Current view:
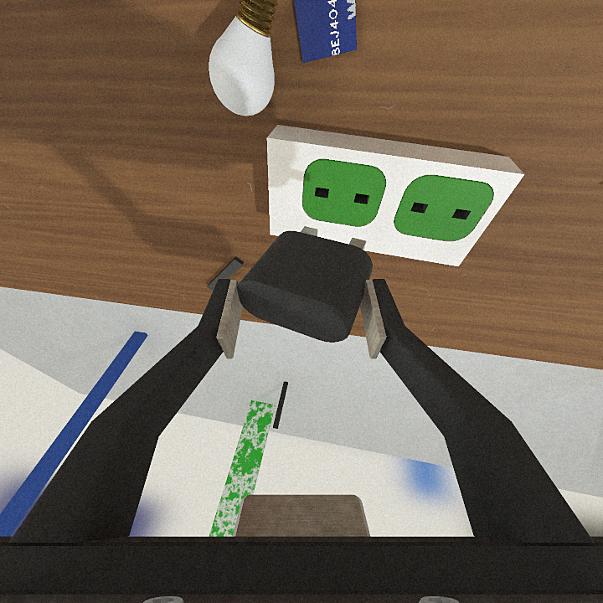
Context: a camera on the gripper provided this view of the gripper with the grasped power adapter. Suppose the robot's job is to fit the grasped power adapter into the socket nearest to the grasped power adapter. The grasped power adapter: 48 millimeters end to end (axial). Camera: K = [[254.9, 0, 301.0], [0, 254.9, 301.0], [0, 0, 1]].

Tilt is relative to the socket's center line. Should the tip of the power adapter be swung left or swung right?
It should be swung left.

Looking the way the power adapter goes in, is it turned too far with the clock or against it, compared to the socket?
Against it

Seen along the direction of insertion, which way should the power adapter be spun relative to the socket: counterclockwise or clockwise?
It should be spun clockwise.

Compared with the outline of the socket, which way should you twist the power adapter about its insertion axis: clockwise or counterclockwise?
Twist it clockwise.

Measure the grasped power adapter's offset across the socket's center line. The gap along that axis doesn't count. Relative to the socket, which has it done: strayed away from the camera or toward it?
toward
